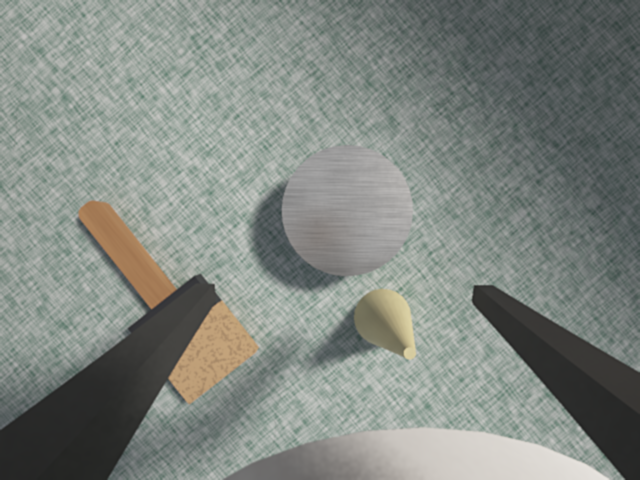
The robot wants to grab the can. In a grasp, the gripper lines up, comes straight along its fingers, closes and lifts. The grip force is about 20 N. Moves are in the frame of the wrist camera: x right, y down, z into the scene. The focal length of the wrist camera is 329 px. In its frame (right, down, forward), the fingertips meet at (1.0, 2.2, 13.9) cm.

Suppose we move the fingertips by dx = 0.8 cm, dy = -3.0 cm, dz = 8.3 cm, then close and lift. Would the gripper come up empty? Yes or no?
No

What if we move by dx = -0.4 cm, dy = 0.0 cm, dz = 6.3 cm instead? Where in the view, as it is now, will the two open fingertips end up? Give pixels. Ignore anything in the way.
(241, 275) and (418, 276)

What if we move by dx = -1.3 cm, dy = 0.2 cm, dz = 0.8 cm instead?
(191, 294) and (434, 295)

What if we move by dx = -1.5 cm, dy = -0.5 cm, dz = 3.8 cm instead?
(210, 271) and (412, 272)

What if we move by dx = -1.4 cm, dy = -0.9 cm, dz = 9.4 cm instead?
(238, 257) and (391, 258)
